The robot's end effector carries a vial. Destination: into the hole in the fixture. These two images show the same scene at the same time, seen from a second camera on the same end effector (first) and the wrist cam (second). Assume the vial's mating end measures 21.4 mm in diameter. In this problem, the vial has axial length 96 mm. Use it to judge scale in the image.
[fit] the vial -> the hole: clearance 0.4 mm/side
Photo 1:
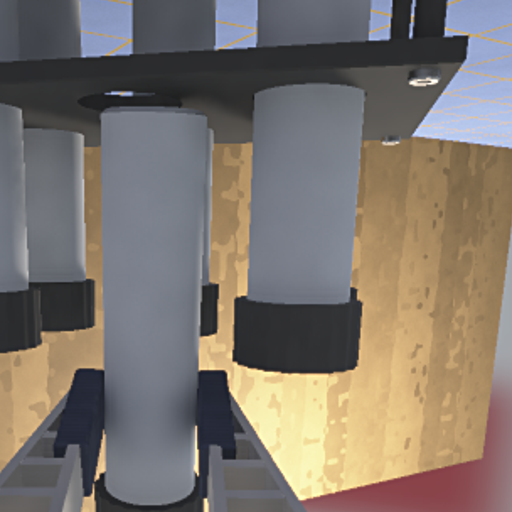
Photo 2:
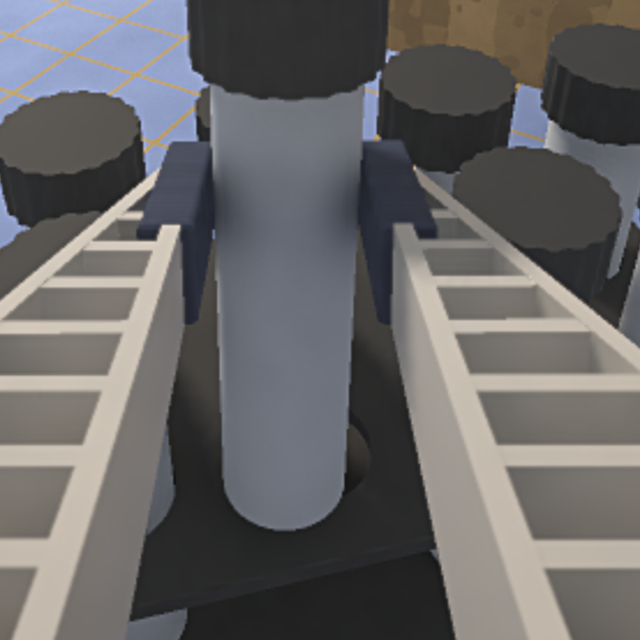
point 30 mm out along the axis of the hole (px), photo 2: [314, 335]
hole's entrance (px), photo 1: [130, 103]
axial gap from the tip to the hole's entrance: 3 mm
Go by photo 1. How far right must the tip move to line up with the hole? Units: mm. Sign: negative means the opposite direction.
-5
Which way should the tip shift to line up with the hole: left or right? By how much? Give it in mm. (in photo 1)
left, 5 mm
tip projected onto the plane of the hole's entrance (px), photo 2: [283, 489]
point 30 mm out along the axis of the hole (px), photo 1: [130, 249]
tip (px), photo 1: [154, 110]
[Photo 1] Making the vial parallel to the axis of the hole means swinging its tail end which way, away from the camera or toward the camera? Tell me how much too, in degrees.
toward, 6 degrees
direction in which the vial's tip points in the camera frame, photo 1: [0.02, -0.95, -0.32]
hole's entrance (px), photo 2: [312, 447]
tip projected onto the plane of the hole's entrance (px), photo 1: [154, 95]
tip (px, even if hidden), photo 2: [283, 479]
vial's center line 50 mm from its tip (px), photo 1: [151, 352]
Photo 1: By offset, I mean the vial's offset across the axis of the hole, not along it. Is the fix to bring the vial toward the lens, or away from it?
Away from the lens, 9 mm.
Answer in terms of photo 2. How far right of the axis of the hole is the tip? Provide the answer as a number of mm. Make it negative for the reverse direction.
-5
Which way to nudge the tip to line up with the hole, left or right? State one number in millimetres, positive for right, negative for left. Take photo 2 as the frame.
+5
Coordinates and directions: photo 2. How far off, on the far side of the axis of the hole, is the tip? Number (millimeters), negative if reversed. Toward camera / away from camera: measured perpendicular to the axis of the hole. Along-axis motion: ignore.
-9
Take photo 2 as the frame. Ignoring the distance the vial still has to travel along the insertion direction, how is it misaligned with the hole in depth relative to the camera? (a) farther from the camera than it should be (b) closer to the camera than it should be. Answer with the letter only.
b
